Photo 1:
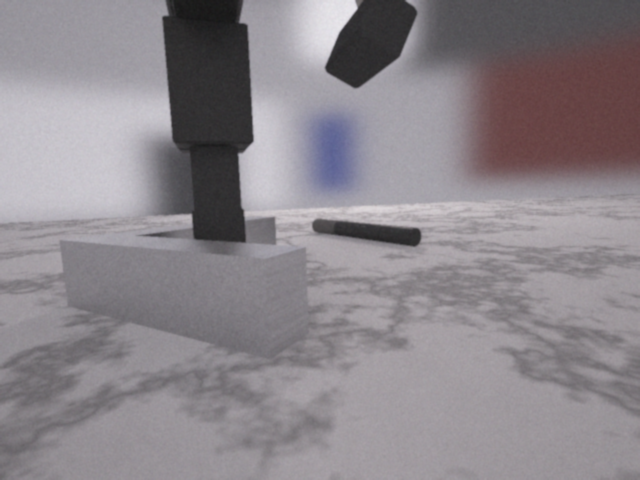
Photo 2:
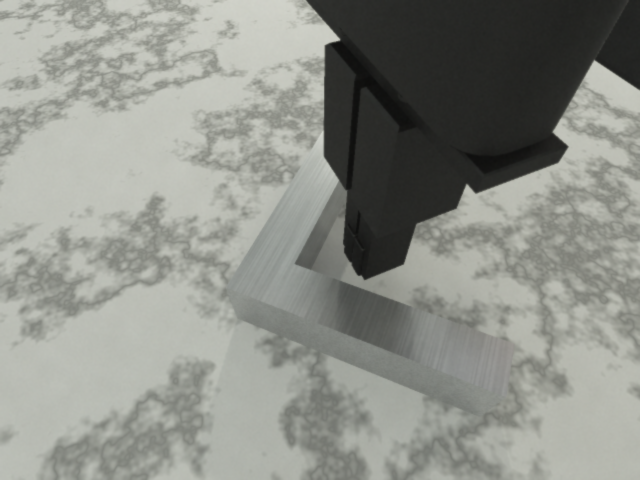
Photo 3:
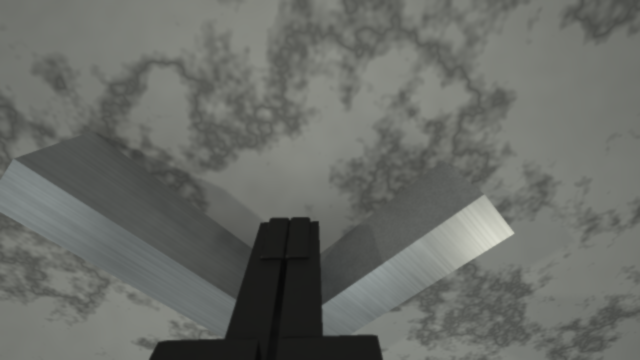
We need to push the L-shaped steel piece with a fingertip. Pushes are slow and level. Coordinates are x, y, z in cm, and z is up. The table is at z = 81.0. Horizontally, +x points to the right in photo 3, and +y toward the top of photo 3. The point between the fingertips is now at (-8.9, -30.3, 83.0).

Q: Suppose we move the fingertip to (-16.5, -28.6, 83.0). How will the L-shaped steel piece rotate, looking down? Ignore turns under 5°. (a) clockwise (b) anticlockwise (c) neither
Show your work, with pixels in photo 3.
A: The push goes from (291, 241) to (83, 205).
In photo 3, it goes mostly left.
The center of mass is at (275, 261). Projected to the push's height, it's at (273, 268).
The push's line passes above the center of mass.
Pushing left, above the center of mass, turns it counterclockwise.
Answer: b

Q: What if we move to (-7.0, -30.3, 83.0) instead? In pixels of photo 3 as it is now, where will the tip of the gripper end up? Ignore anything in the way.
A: (339, 240)

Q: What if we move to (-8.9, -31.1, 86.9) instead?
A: (282, 352)

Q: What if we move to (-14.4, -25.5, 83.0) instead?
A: (115, 123)

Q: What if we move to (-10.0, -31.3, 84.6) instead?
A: (259, 292)

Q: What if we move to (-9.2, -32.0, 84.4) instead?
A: (283, 300)
